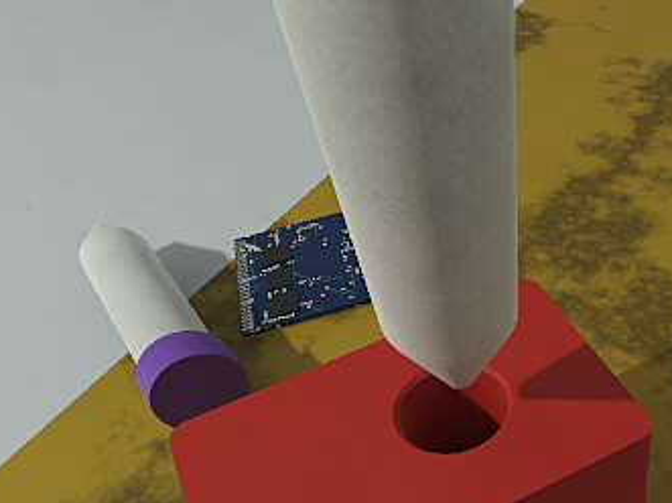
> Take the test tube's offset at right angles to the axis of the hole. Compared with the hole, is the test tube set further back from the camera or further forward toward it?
Further forward

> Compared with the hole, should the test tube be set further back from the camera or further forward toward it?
Further back

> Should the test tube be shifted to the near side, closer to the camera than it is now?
No

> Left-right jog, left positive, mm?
3 mm

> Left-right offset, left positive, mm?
-3 mm

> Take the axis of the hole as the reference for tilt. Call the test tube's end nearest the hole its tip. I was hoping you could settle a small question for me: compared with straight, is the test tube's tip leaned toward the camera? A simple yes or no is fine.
No

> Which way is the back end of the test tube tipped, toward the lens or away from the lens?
Toward the lens

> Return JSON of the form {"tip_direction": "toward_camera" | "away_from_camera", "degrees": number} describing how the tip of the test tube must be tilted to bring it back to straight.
{"tip_direction": "toward_camera", "degrees": 11}

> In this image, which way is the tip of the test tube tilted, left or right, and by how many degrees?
Left, 3 degrees

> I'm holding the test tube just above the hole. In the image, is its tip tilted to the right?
No

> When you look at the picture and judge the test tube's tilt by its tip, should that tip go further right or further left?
The tip should go further right.
